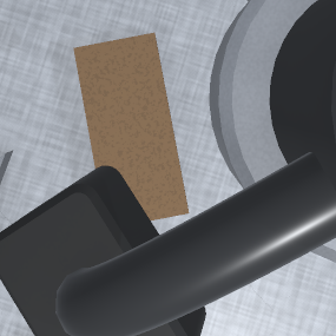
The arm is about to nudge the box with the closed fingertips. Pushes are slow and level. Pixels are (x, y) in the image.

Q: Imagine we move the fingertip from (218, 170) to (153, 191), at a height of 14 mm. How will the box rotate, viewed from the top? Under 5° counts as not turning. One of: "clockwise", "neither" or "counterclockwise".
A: clockwise
